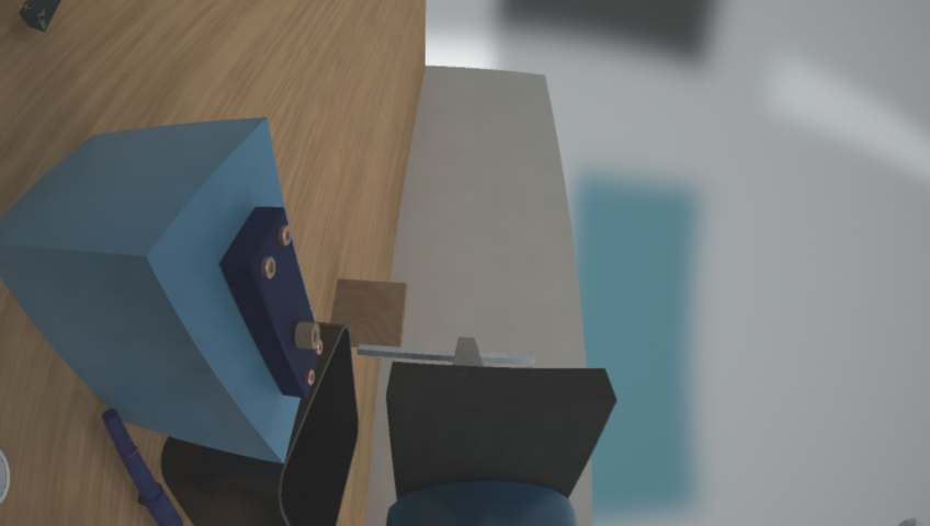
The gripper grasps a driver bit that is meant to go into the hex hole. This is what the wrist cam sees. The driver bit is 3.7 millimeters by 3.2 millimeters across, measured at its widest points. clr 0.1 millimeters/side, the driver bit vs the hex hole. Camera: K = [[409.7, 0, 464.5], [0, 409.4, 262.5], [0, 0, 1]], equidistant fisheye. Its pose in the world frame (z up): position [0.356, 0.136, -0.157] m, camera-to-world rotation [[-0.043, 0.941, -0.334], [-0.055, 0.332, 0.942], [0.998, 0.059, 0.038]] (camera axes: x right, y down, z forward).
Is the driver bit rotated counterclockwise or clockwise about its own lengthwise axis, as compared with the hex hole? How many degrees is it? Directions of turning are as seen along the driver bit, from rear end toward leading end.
Unclear from this view: somewhere between 24° clockwise and 17° counterclockwise. A closer look or another angle would help.

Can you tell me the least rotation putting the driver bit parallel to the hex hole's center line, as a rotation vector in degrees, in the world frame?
[0, 0, 0]

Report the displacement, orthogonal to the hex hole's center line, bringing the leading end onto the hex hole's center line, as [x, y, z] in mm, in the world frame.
[-3.2, 1.9, 0.0]

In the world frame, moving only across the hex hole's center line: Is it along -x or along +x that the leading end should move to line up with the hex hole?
-x

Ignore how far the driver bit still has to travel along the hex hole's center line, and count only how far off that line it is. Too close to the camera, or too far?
Too close.

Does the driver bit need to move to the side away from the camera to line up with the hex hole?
Yes

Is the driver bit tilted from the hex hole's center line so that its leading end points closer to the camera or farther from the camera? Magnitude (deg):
0°

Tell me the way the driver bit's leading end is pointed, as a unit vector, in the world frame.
[0.00, 0.00, -1.00]

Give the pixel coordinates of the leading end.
[358, 349]

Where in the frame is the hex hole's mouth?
[315, 336]

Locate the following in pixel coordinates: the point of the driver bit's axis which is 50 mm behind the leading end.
[524, 359]

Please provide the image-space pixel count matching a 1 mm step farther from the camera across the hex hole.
1.0

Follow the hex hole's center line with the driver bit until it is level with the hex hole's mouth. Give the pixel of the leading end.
[312, 345]

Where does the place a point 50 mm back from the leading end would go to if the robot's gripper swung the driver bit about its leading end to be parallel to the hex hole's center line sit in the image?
[524, 359]
